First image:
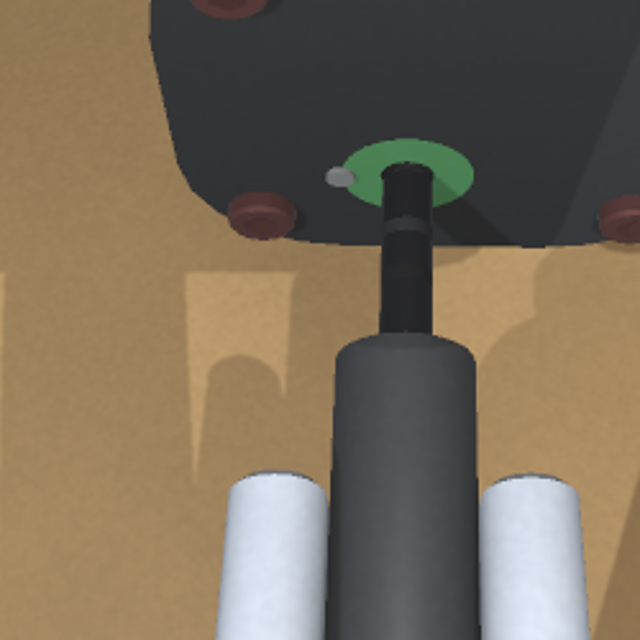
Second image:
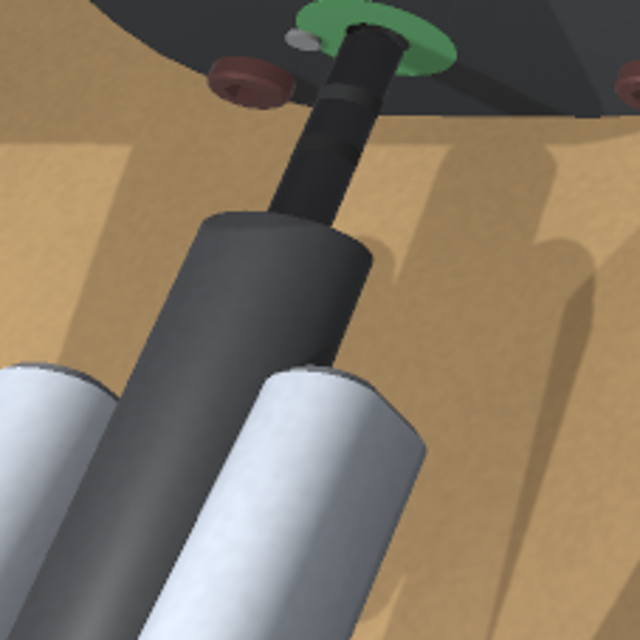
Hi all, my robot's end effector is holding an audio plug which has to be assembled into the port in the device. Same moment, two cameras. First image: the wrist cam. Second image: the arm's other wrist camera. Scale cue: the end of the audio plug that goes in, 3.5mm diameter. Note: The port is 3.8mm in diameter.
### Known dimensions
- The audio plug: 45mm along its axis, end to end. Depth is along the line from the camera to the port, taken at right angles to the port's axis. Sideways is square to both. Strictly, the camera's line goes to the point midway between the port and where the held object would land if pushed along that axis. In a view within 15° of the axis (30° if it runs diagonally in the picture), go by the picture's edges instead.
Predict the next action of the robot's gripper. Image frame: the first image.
It's lined up and straight, so push it straight in.
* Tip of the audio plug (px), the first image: (407,177)
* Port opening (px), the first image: (407,175)
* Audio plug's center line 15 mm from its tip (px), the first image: (405,377)
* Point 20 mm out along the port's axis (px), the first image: (405,450)
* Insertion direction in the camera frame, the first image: [0.02, -0.81, 0.59]
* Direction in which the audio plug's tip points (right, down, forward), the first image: [0.02, -0.81, 0.59]
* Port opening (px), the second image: (377,38)
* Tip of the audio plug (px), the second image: (376,39)
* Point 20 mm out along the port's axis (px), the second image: (249,341)
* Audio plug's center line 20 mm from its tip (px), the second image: (246,343)
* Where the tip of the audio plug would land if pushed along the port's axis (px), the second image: (377,37)
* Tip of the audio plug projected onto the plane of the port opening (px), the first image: (407,175)
